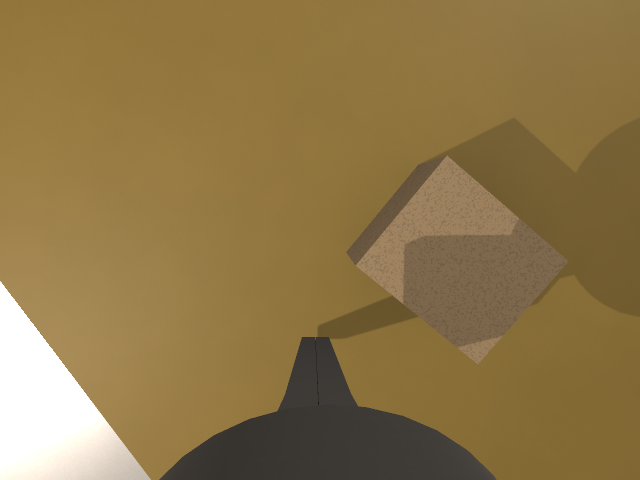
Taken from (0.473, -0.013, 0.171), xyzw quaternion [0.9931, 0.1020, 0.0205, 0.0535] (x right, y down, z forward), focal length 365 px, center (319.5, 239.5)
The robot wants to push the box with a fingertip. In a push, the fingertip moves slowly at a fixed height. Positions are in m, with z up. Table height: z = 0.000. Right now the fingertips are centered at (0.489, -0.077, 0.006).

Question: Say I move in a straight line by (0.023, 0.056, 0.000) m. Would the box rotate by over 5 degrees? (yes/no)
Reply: yes

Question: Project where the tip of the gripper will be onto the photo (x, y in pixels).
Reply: (388, 235)

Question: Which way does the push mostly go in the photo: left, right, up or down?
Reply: up

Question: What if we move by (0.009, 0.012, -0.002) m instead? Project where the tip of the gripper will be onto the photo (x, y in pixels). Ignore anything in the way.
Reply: (338, 320)
